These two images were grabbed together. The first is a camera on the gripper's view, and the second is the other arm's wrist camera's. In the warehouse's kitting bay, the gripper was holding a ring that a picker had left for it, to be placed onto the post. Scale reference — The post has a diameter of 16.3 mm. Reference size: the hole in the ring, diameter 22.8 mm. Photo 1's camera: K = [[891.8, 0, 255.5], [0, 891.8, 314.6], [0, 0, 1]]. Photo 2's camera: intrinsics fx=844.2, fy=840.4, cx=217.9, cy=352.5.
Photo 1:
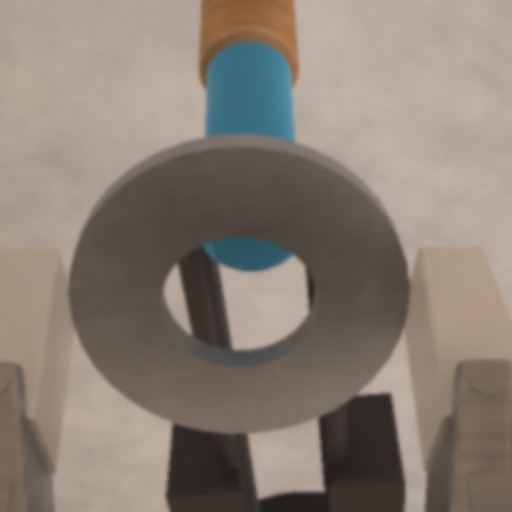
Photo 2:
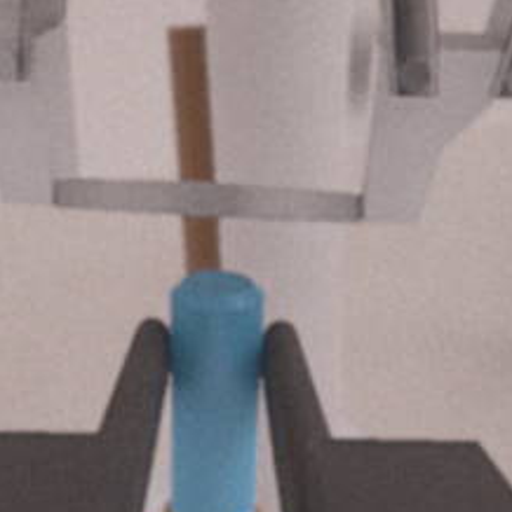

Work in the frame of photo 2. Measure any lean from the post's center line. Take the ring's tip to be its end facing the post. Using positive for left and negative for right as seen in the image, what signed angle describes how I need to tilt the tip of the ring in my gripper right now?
-2°

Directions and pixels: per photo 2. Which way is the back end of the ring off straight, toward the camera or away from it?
Away from the camera, by 16°.

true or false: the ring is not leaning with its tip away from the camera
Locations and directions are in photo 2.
true

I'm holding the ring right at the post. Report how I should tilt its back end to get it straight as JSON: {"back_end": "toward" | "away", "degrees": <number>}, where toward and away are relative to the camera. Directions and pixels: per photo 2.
{"back_end": "toward", "degrees": 16}

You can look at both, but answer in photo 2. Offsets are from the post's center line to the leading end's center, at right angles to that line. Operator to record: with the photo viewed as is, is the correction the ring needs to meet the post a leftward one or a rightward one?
Rightward

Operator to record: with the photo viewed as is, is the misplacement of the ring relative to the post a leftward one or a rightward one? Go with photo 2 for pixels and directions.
Leftward

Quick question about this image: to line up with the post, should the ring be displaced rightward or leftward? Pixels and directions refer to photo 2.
It should be displaced rightward.

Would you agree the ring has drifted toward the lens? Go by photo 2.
No

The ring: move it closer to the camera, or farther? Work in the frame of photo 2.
Closer
